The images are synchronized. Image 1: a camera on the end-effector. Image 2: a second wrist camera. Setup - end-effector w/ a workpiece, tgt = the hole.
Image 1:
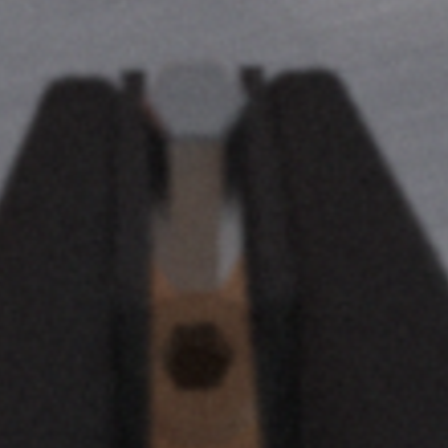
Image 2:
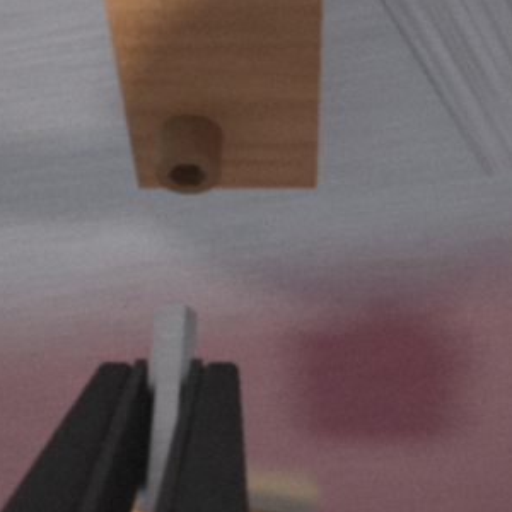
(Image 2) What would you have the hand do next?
It's lined up and straight, so push it straight in.
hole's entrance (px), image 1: (196, 356)
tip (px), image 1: (195, 256)
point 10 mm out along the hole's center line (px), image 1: (196, 321)
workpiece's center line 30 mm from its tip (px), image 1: (194, 103)
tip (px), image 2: (176, 311)
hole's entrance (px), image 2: (187, 175)
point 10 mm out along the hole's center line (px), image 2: (183, 223)
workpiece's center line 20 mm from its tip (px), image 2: (166, 434)
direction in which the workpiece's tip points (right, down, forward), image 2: [0.00, -0.77, 0.64]
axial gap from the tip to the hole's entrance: 26.6 mm
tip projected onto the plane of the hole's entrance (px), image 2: (187, 175)
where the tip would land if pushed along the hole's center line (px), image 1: (196, 356)
